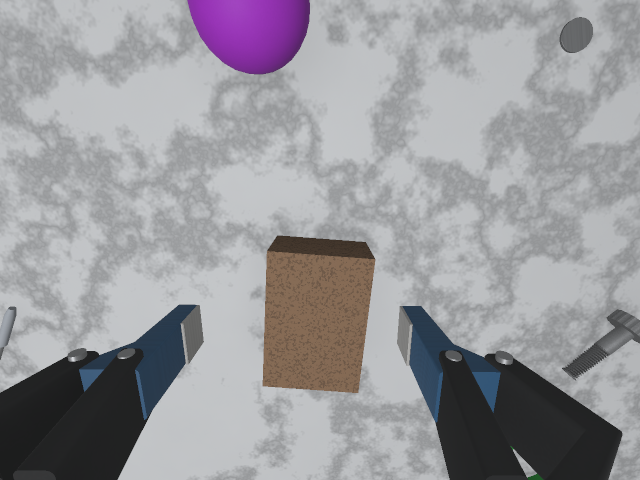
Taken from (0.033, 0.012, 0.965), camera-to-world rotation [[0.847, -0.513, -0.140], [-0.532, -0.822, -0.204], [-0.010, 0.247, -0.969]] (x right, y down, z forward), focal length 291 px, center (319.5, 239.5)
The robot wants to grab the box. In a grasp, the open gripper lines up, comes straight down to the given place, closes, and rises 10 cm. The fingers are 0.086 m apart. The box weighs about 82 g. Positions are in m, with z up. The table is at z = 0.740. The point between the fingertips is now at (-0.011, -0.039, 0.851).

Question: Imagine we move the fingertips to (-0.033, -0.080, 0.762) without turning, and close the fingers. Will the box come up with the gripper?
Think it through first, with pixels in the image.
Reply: Open fingertips: (258, 316) and (369, 317)
Their height above the table: 0.022 m
Way in: clear.
The fingers overlap it by 0.022 m from their tips.
Width at the pads: 0.071 m
Once gripped, the pads press on it about 5° from head-on.
Weight: about 82 g
Center of mass: (316, 311), 0.005 m horizontally from the middle of where it's gripped
The pads can hold that.
Answer: Yes
